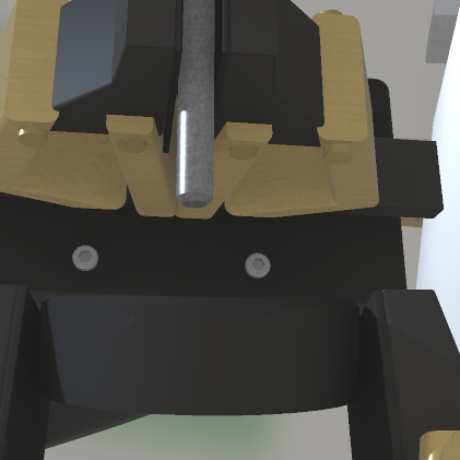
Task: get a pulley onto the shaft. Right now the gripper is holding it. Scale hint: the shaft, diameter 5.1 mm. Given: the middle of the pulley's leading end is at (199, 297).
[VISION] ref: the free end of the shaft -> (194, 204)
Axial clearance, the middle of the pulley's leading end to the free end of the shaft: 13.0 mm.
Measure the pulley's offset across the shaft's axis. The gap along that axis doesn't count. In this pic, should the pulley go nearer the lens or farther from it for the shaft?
Farther
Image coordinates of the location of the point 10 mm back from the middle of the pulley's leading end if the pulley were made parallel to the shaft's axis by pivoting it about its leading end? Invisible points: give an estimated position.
(198, 375)
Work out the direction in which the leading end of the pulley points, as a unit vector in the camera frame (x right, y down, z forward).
[0.01, -1.00, 0.05]
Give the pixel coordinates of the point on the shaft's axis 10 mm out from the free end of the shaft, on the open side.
(193, 276)
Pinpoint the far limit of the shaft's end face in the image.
(194, 208)
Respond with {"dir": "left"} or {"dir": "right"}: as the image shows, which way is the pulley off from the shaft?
{"dir": "right"}
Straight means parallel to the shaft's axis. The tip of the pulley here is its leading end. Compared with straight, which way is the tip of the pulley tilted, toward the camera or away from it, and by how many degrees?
Toward the camera, 10°
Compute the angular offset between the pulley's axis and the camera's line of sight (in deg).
90
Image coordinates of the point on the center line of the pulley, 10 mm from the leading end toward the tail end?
(198, 375)
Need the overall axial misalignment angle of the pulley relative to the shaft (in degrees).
10
